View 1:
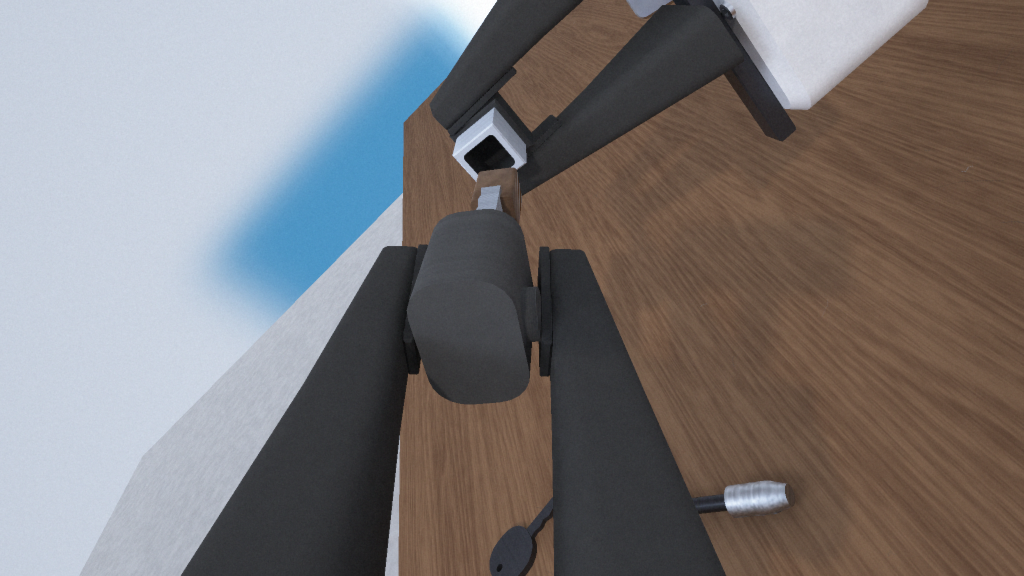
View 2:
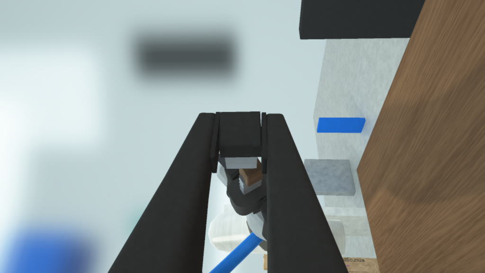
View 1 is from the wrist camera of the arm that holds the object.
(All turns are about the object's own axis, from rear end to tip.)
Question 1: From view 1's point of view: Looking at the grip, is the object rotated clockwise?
No
